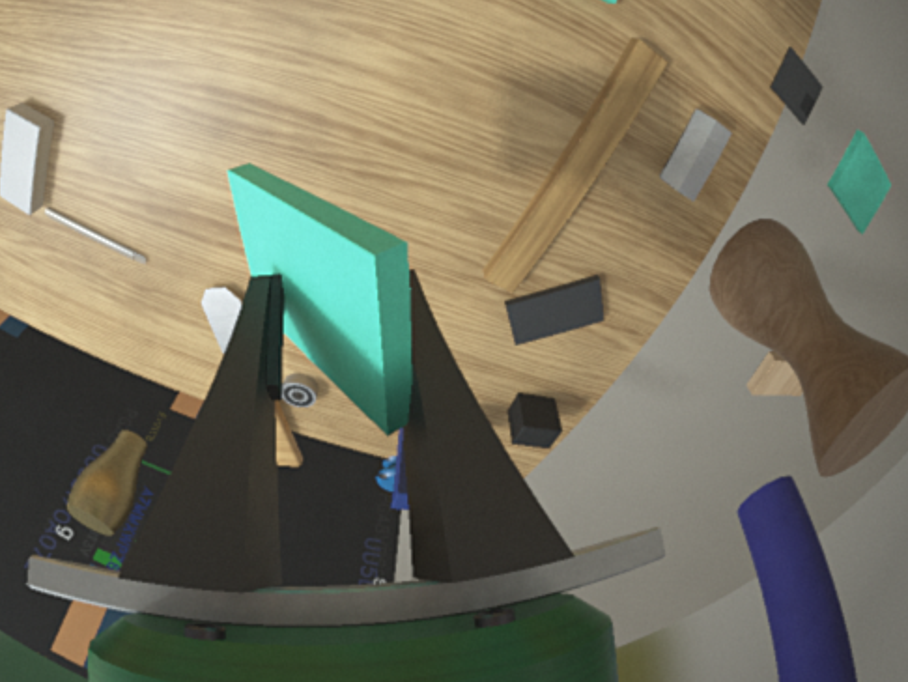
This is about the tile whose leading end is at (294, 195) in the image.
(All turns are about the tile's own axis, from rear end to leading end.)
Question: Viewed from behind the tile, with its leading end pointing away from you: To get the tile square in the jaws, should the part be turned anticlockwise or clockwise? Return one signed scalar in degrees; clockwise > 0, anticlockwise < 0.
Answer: -32
